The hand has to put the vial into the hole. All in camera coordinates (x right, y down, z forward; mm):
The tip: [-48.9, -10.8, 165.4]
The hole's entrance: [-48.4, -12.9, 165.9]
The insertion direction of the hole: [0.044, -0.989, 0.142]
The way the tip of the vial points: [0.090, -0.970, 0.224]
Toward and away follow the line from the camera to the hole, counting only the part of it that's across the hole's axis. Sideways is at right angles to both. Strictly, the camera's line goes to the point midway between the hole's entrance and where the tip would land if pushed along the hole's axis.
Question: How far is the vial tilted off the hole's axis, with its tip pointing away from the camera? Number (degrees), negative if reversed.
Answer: 4
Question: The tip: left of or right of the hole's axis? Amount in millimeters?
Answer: 0.4 mm left
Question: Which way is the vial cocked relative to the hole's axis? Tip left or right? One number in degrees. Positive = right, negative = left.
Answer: 4
